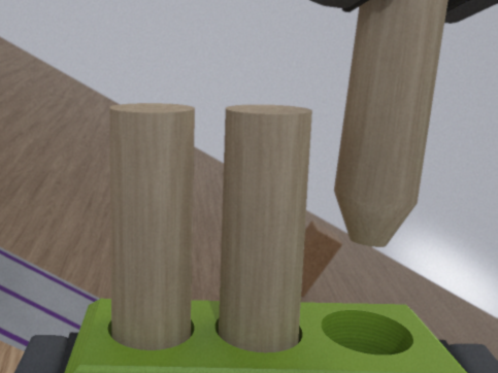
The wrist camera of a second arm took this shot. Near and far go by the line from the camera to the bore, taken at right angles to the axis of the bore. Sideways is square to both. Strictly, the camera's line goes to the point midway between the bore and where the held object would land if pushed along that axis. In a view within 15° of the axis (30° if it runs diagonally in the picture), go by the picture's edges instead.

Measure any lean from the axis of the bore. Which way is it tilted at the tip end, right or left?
left

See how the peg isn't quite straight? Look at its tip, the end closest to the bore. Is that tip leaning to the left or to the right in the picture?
Left

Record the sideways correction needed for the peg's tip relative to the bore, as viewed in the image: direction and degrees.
Right, 3.1°

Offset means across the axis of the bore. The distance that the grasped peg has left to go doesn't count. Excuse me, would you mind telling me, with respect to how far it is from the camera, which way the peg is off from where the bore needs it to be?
Too far from the camera

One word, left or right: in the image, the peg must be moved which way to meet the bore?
right

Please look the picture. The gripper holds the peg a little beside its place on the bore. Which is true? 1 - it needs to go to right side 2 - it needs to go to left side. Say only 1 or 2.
1

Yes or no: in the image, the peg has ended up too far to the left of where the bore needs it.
Yes

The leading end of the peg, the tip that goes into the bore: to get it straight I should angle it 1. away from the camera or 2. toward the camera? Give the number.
1

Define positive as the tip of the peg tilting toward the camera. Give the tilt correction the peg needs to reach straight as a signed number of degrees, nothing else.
-8.1

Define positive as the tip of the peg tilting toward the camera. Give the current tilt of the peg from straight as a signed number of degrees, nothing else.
8.1
